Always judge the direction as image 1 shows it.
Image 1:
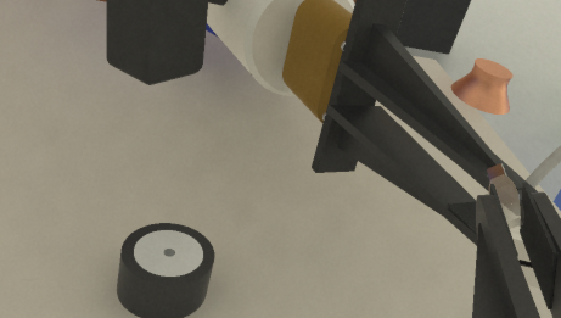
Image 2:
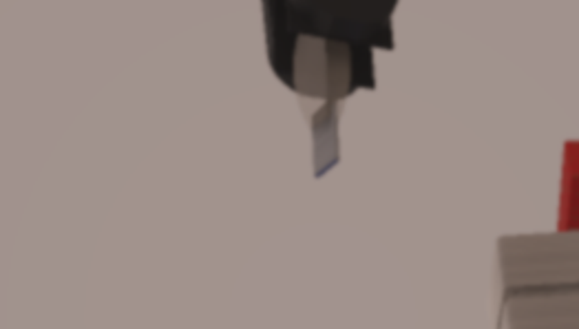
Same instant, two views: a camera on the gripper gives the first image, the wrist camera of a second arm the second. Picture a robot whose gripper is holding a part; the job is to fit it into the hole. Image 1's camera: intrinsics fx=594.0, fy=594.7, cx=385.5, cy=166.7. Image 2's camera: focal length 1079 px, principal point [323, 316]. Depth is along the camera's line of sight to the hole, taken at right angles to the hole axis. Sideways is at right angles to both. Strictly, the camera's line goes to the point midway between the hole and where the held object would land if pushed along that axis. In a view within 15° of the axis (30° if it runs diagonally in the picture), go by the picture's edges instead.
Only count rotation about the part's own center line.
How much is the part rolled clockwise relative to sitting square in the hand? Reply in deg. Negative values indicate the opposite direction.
-22
